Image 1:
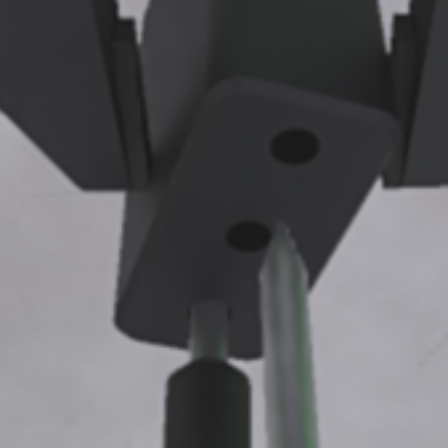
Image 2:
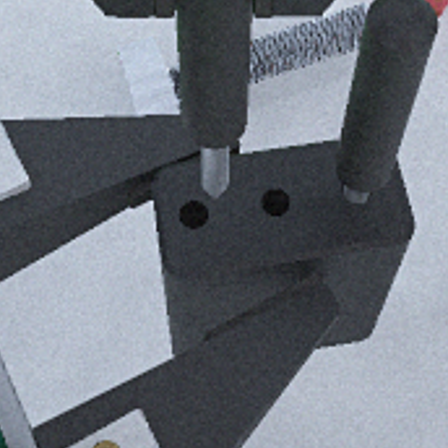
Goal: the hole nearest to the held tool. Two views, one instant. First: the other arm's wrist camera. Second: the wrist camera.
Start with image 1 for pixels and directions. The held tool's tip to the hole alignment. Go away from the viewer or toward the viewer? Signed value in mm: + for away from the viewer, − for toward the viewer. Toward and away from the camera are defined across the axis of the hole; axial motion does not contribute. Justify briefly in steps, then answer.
Image 1: tip at (280, 222), hole at (294, 147)
Image 2: tip at (215, 197), hole at (193, 214)
Let g be the gap along the axis, d the offset away from image 1's camera, and s the offset to the right in image 1
s ≈ -2.0 mm
In image 1 it looks 8.0 mm out along the axis: 0.7 g + 0.72 d + 0.01 s = 8.0
In image 2 it looks 4.0 mm across the axis (right is positive): 0.88 d - 0.48 s = 4.0
Solving: g = 7.9 mm, d = 3.5 mm
So: -3.5
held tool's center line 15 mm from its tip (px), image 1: (287, 338)
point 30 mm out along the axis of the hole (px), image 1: (309, 379)
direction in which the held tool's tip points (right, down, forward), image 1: [-0.03, -0.67, 0.74]
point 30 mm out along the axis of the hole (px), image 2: (190, 145)
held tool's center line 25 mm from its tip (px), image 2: (214, 136)
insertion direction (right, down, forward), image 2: [0.00, 0.58, 0.82]
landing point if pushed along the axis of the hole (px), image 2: (215, 214)
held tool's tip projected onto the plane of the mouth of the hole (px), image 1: (278, 170)
